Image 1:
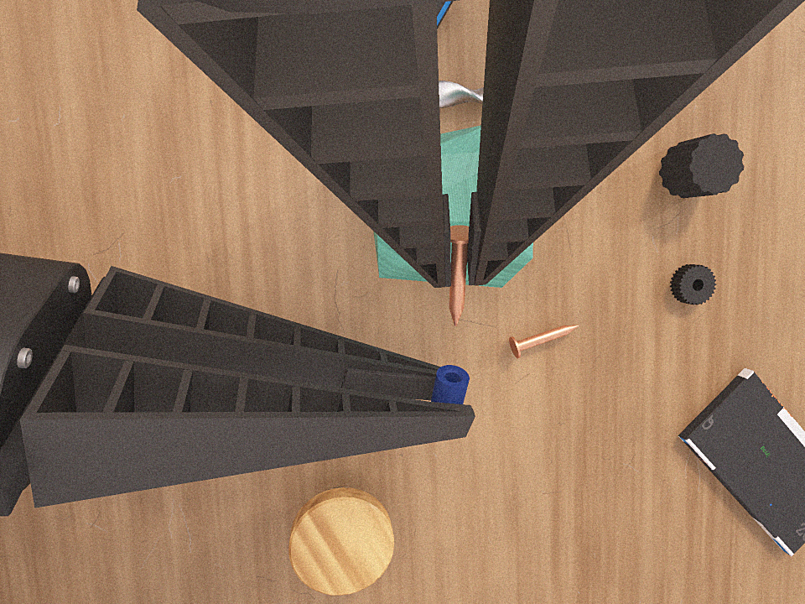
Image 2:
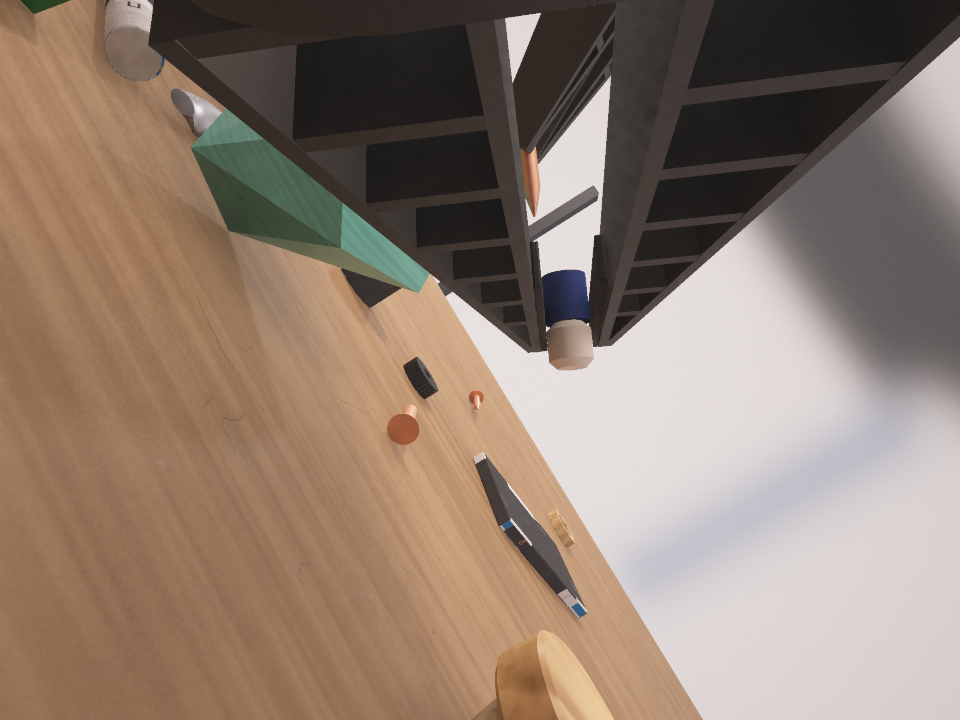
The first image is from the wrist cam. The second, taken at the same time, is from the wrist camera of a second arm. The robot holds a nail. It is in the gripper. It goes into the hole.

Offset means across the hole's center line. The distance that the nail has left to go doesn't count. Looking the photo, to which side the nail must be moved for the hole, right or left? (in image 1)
Right

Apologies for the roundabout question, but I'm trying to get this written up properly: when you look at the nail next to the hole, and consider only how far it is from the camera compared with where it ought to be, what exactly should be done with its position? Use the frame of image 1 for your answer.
Move it closer to the camera

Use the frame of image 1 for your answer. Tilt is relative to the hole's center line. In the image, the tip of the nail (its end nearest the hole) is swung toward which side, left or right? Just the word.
right

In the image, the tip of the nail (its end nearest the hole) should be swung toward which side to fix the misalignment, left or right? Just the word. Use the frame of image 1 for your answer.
left

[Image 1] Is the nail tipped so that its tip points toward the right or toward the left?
Its tip points toward the right.
